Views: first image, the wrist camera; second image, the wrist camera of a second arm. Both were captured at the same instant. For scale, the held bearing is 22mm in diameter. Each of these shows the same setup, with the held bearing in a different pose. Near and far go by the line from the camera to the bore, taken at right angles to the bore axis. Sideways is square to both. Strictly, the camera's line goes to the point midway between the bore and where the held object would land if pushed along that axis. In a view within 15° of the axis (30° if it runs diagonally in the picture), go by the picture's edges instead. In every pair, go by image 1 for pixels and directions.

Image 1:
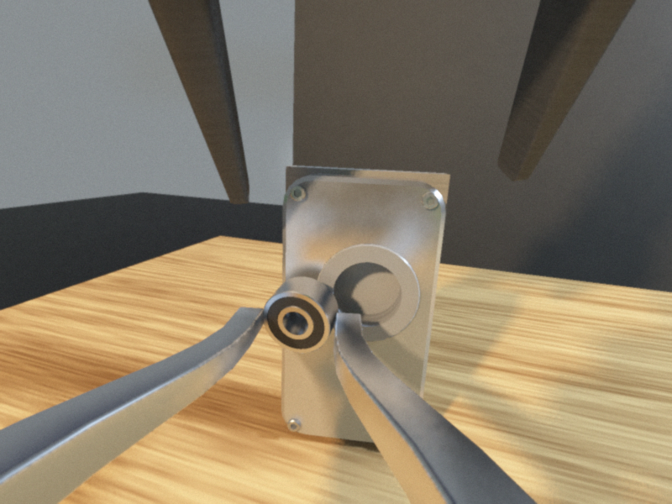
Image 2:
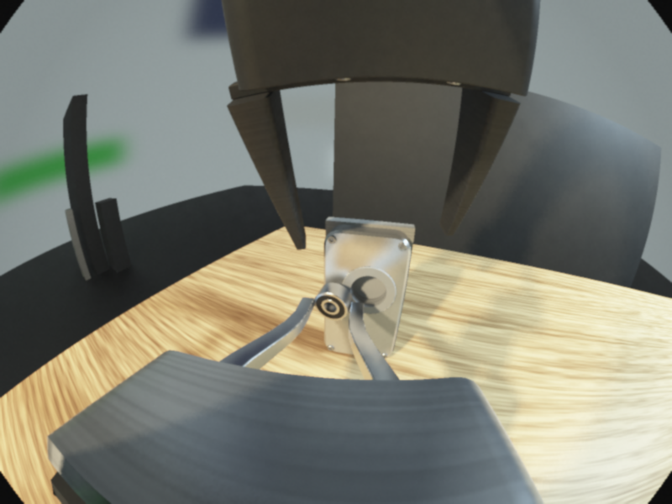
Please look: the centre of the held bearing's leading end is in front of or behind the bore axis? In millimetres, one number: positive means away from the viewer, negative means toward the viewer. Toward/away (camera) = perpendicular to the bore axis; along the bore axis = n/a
8.9
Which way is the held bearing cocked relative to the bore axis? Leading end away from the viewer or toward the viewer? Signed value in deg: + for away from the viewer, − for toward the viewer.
-9
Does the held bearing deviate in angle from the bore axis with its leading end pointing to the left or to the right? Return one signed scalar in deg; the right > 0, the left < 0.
6

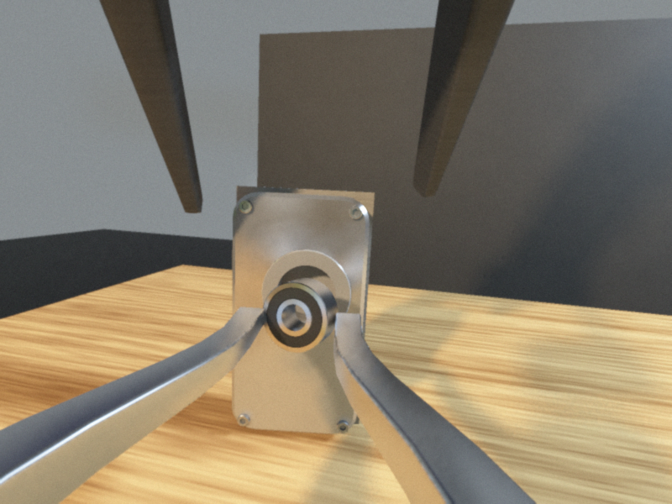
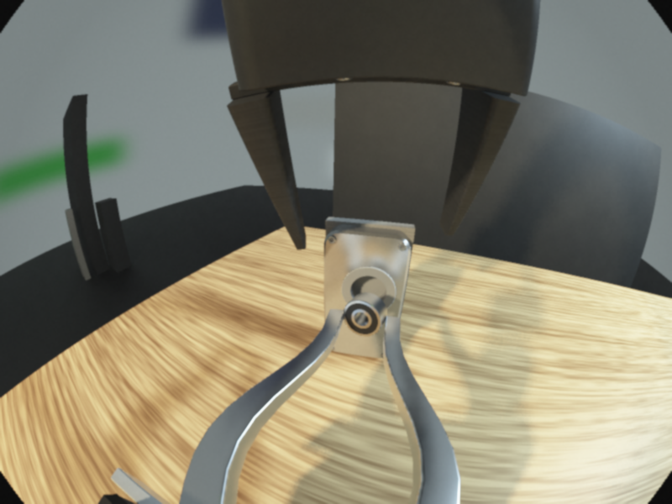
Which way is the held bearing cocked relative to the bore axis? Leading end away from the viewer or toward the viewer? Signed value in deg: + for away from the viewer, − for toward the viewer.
0
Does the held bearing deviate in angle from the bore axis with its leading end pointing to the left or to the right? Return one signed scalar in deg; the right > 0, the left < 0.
17

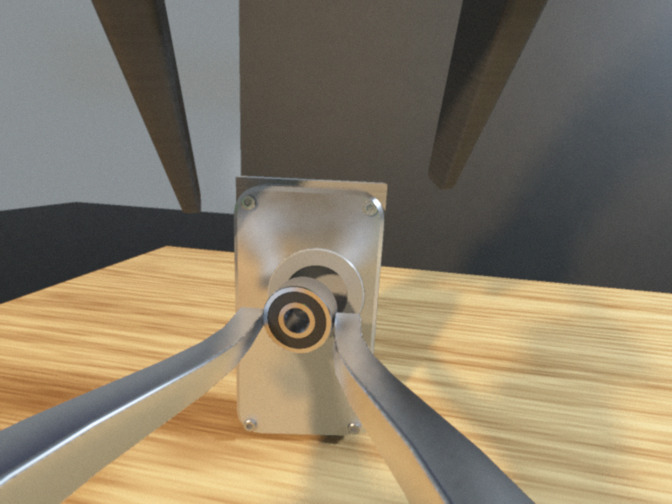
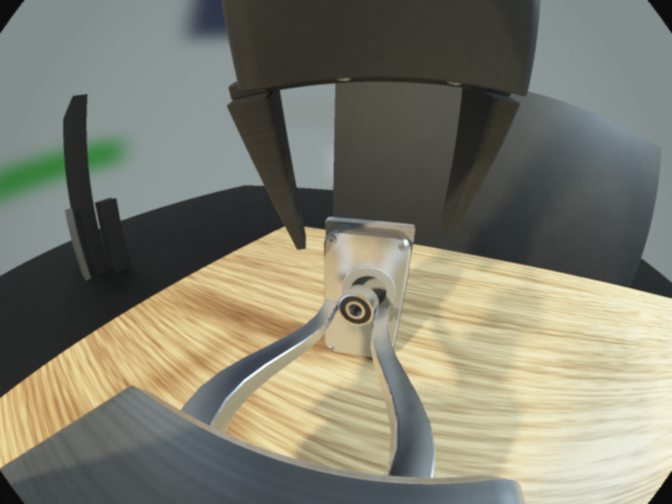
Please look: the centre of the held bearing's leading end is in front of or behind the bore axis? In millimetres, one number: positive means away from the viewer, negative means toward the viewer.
1.3
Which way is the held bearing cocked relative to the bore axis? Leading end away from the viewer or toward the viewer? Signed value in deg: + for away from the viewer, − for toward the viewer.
0
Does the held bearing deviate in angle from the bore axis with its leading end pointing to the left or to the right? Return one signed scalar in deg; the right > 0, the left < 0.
11
